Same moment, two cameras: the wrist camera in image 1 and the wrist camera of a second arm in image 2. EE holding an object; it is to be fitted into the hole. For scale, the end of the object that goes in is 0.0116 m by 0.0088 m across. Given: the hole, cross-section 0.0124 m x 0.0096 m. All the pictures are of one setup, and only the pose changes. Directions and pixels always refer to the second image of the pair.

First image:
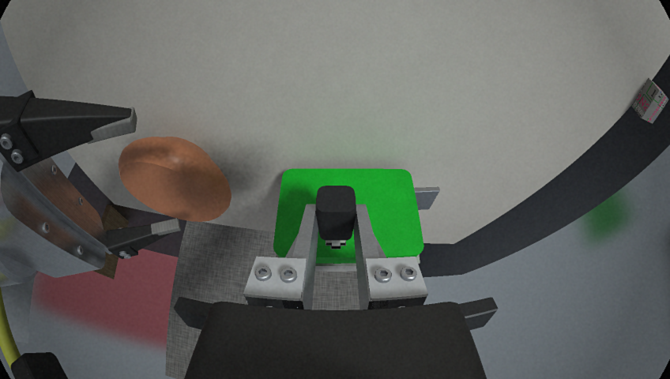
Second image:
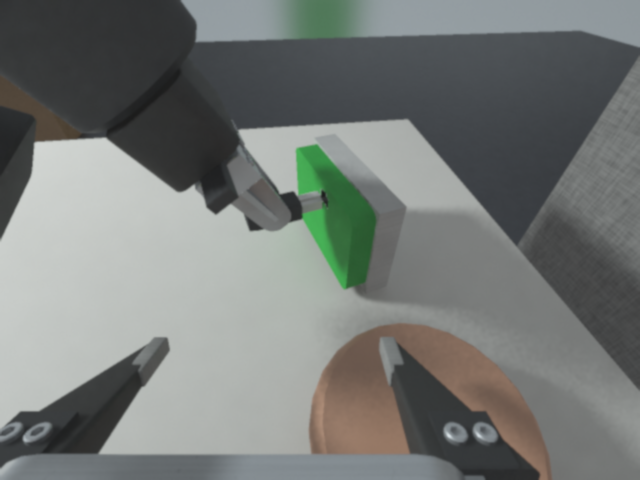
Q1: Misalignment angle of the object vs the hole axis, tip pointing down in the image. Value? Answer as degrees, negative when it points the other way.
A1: 0.0

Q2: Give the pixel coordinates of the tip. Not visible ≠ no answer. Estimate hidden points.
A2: x=319, y=199

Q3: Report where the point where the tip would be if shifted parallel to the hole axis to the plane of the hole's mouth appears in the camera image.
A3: x=324, y=198

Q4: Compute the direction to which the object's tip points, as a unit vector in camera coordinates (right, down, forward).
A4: [0.92, -0.26, 0.28]

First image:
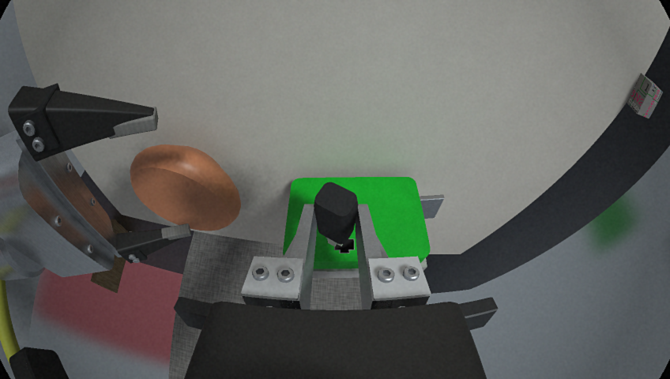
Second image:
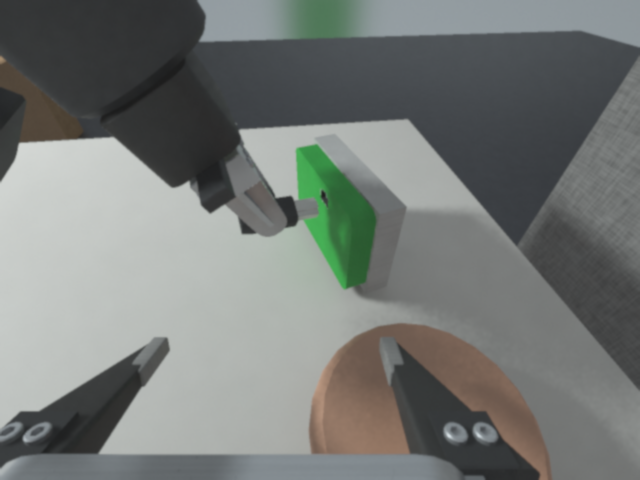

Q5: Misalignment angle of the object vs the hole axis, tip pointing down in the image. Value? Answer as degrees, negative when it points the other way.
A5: 4.4

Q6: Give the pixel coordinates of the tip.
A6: x=315, y=207

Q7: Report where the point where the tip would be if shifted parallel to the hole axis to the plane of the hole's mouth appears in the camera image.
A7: x=327, y=204

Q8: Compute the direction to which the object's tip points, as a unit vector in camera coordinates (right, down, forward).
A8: [0.93, -0.19, 0.32]

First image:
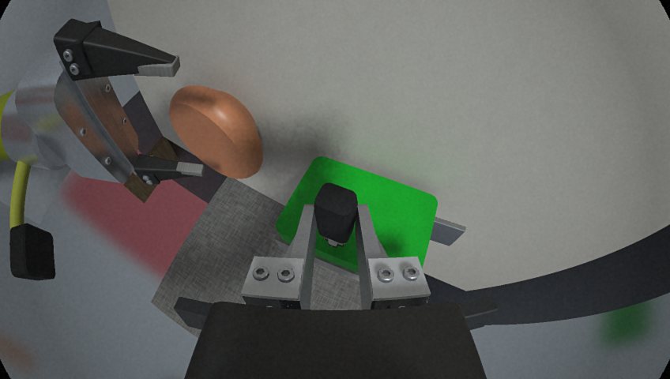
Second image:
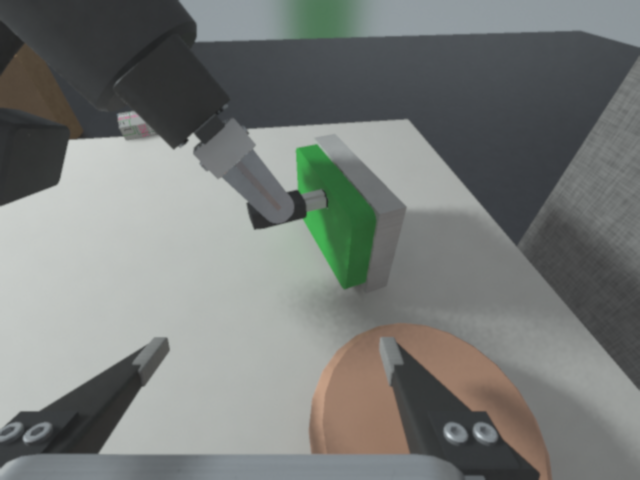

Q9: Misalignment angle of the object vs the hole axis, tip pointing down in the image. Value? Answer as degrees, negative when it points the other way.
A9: 0.0

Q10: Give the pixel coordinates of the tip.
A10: x=323, y=198

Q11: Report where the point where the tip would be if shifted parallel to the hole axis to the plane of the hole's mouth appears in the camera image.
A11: x=324, y=198

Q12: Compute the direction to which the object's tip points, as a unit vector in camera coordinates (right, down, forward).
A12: [0.92, -0.26, 0.28]

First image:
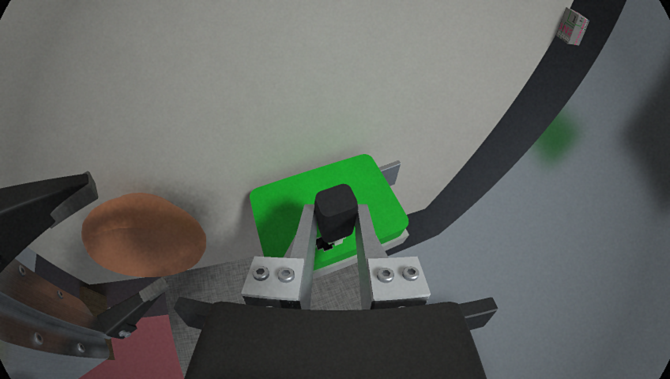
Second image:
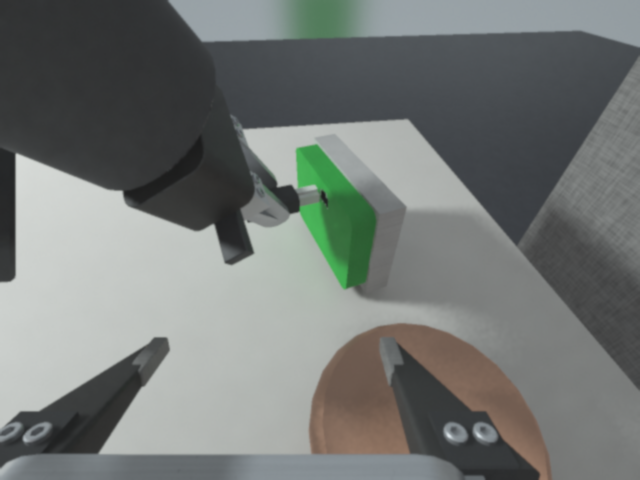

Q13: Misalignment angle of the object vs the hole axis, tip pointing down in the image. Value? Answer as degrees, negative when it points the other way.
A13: 1.1

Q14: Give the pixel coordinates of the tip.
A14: x=316, y=193

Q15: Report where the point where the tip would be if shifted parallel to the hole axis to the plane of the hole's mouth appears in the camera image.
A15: x=320, y=192

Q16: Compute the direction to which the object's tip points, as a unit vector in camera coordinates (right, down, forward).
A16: [0.92, -0.25, 0.29]

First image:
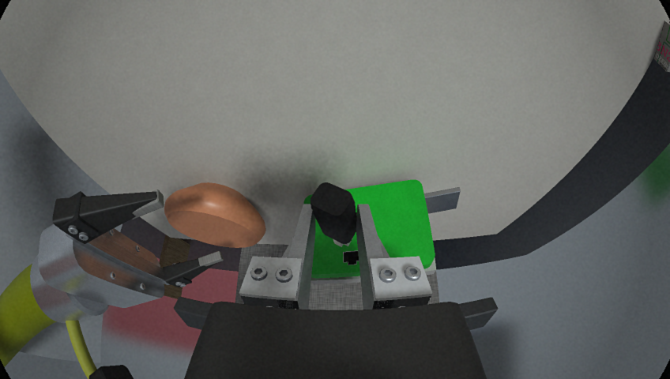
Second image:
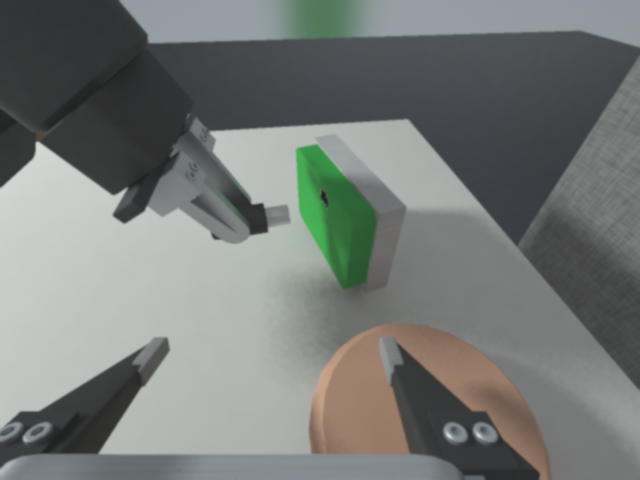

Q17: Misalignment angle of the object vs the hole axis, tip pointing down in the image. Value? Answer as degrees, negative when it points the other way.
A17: 5.1

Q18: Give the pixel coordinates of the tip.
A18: x=288, y=214

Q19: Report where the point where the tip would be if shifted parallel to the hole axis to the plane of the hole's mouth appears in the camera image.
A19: x=324, y=205

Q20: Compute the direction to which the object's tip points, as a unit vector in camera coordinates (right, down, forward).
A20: [0.97, -0.17, 0.16]

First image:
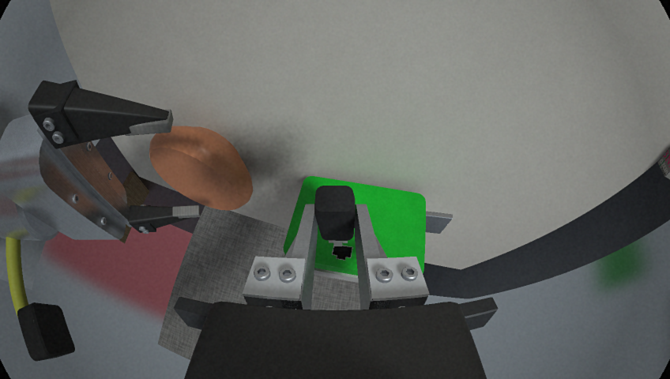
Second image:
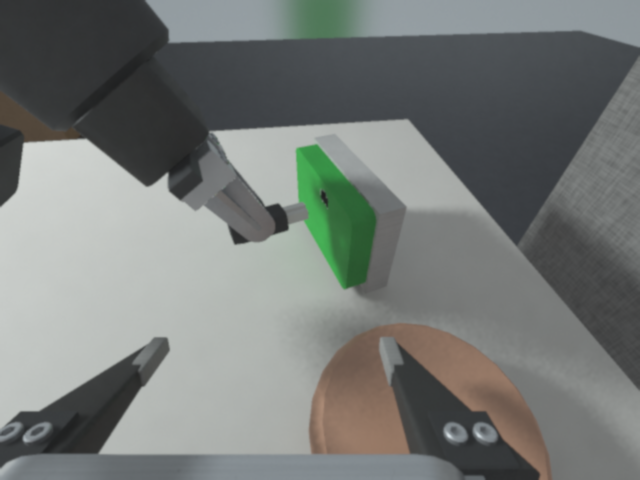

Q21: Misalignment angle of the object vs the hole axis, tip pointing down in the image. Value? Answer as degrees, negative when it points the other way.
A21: -1.3

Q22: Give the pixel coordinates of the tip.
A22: x=305, y=210

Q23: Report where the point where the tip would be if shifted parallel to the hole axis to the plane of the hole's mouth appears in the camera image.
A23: x=326, y=205

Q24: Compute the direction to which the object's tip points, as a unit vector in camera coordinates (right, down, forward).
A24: [0.90, -0.29, 0.32]
